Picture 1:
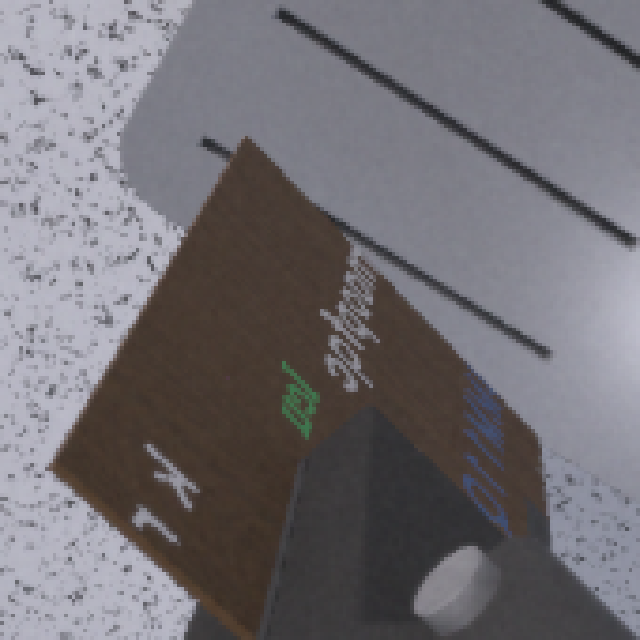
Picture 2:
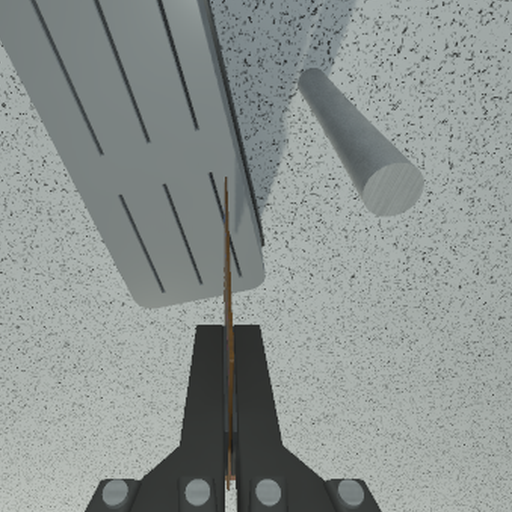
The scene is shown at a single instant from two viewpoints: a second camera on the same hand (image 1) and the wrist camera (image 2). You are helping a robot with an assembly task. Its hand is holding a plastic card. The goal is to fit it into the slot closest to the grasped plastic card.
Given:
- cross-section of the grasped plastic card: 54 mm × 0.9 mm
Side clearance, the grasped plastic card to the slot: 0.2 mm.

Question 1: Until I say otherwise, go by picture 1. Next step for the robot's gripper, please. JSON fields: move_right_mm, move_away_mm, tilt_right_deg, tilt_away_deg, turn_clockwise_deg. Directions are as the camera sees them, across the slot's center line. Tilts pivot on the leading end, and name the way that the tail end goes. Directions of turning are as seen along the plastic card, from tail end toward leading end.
{"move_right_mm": -2.9, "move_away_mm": -1.2, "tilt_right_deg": 0, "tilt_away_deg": 0, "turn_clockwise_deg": -15}
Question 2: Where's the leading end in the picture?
(397, 294)
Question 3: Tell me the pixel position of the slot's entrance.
(381, 253)
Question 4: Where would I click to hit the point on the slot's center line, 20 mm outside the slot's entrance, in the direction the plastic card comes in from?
(372, 307)
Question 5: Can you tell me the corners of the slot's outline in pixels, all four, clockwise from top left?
(211, 141), (547, 350), (541, 358), (206, 150)
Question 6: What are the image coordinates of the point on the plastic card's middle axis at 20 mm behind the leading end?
(389, 356)
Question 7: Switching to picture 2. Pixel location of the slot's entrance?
(226, 229)
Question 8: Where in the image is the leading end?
(225, 237)
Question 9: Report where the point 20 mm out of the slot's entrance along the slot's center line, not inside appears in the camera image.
(227, 256)
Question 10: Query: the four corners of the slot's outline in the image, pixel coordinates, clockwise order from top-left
(209, 175), (212, 174), (241, 274), (238, 275)
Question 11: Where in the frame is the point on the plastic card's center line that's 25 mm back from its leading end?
(226, 276)
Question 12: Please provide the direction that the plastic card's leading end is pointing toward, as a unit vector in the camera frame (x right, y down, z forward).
[0.00, -0.59, 0.81]
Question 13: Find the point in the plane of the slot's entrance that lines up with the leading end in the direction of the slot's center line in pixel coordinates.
(224, 223)
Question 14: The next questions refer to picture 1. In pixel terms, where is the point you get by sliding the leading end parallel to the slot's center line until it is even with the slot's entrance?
(401, 265)
